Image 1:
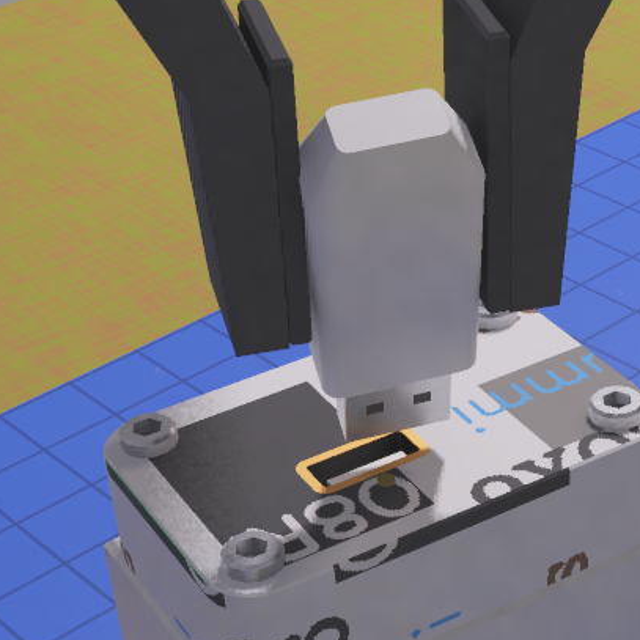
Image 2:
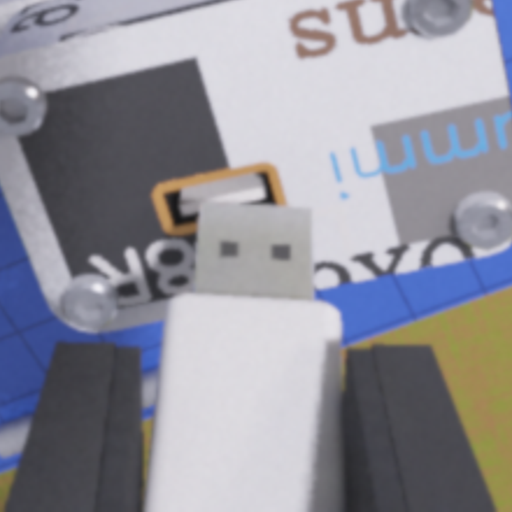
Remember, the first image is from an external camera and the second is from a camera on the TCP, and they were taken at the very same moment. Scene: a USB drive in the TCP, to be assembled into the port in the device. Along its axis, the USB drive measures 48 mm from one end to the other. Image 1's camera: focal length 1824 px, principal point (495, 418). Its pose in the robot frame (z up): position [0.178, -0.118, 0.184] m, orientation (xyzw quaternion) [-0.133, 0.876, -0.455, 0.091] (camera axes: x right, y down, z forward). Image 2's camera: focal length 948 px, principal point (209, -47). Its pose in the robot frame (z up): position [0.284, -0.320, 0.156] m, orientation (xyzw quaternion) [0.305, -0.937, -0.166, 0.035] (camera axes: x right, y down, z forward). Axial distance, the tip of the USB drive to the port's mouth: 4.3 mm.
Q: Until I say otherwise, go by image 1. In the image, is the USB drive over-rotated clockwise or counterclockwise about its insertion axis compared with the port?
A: clockwise
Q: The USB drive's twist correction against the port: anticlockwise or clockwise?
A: The twist correction is anticlockwise.
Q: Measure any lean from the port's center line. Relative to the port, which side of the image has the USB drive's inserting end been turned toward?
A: Left
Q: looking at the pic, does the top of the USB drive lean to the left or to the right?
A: right
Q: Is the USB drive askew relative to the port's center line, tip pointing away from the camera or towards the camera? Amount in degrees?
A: Away, 21.6°
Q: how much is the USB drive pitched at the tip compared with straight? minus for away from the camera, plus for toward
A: -21.6°
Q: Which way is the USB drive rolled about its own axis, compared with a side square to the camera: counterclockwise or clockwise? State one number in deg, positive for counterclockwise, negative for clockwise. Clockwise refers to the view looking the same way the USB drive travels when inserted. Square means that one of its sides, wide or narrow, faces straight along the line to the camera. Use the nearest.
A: 14.1
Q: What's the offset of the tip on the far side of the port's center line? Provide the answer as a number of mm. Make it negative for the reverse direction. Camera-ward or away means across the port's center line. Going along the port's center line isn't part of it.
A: 2
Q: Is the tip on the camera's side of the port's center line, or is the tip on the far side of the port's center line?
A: Far side
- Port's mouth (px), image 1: (363, 458)
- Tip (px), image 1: (393, 416)
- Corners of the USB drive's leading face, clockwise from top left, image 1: (336, 411), (439, 388), (450, 420), (346, 444)
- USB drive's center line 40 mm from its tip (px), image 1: (388, 176)
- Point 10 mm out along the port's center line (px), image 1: (355, 384)
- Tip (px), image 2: (256, 215)
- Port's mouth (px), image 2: (219, 199)
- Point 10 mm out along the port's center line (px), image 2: (217, 255)
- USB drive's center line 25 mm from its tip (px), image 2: (246, 459)
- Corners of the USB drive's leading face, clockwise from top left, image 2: (200, 200), (313, 206), (311, 230), (201, 224)
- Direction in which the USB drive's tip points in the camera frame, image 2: [0.07, -0.65, 0.75]
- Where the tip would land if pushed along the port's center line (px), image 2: (256, 192)
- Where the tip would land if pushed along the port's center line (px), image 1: (396, 447)
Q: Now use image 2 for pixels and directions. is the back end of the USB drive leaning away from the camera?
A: yes
